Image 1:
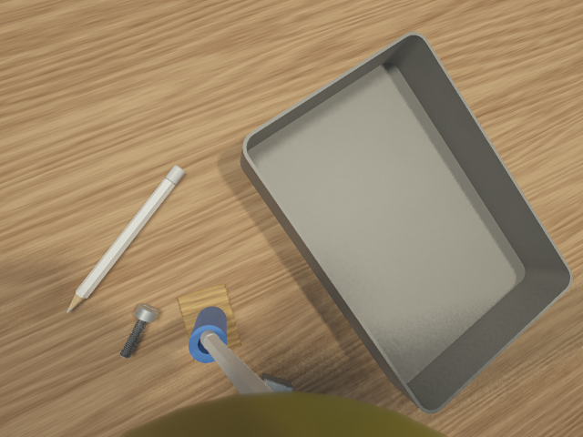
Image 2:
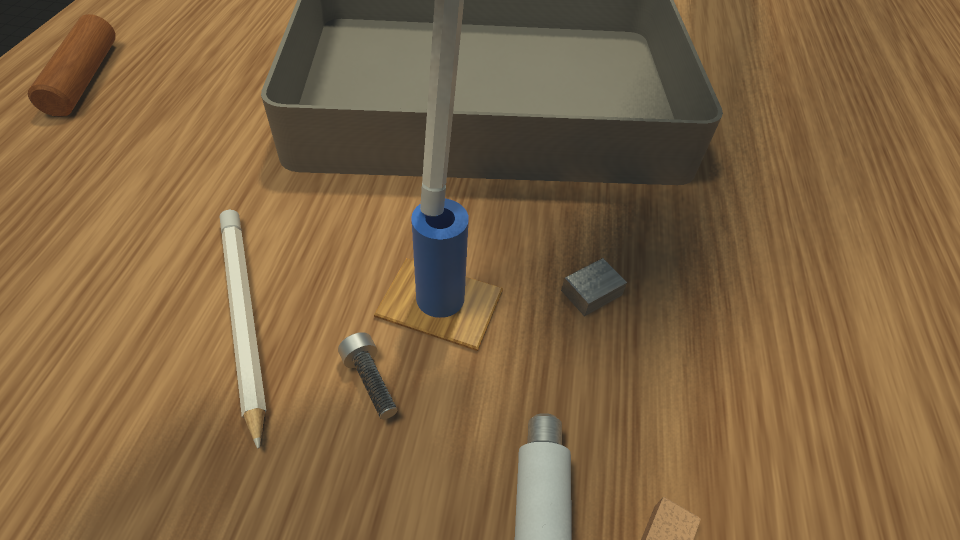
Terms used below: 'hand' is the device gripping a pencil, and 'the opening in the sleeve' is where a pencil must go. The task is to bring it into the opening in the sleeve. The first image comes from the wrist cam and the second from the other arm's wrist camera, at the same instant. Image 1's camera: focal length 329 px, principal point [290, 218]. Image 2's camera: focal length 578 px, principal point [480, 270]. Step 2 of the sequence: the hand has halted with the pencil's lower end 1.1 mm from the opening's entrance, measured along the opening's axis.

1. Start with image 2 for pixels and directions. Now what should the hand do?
Tilt the pencil's back end 5° left and 13° to the near side, pivoting on its leading end. Move the pencil 3.3 mm right and 2.6 mm to the near side. Then slide it straight in.
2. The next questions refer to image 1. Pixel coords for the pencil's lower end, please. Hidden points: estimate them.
[207, 337]
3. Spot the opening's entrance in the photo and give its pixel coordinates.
[207, 344]
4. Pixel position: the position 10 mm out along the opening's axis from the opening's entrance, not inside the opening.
[206, 349]
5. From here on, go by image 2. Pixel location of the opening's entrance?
[440, 218]
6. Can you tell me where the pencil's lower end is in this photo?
[431, 211]
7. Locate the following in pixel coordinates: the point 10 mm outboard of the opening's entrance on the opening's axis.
[440, 200]
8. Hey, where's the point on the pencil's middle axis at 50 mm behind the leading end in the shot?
[441, 90]
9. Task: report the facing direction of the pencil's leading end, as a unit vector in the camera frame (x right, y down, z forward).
[-0.12, 0.79, 0.60]
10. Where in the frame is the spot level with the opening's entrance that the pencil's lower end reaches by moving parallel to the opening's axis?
[431, 213]
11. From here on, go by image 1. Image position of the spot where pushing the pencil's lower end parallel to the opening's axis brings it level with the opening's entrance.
[207, 337]
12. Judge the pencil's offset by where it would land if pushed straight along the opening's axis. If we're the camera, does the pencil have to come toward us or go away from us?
away from us
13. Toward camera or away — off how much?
4.2 mm toward the camera.
